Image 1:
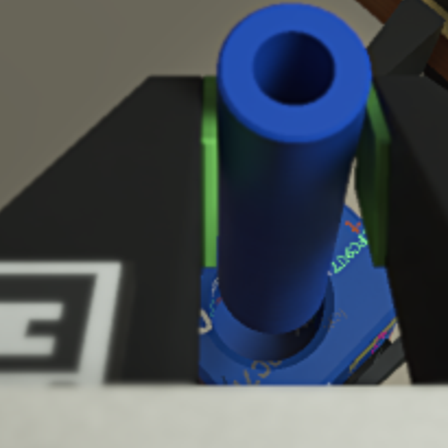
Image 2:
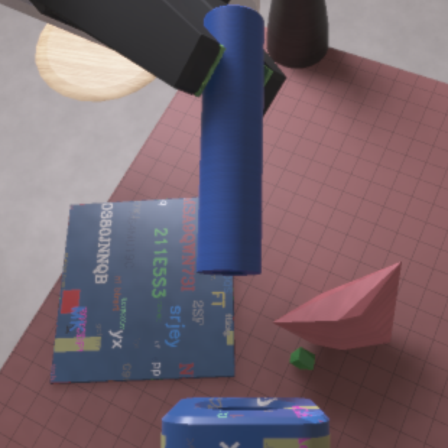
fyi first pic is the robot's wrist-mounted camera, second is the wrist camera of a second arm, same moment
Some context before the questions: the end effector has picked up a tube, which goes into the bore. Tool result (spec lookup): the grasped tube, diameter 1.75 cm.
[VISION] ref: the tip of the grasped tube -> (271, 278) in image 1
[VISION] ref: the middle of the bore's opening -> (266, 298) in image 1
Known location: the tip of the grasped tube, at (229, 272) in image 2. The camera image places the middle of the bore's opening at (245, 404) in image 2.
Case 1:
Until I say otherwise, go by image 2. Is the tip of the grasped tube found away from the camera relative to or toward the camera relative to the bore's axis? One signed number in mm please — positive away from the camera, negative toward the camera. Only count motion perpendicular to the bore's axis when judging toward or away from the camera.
5
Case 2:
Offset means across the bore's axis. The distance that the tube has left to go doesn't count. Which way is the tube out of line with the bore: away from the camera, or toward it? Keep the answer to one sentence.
It is out of line away from the camera.
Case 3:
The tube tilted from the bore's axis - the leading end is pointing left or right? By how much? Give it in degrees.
1° left
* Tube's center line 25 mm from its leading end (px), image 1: (277, 222)
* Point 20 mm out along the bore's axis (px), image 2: (245, 323)
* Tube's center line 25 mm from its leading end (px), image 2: (230, 182)
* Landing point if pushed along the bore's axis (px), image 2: (228, 402)
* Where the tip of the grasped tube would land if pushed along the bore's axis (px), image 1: (265, 333)
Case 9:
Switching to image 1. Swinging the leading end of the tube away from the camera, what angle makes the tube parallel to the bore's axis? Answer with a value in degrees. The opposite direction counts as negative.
1
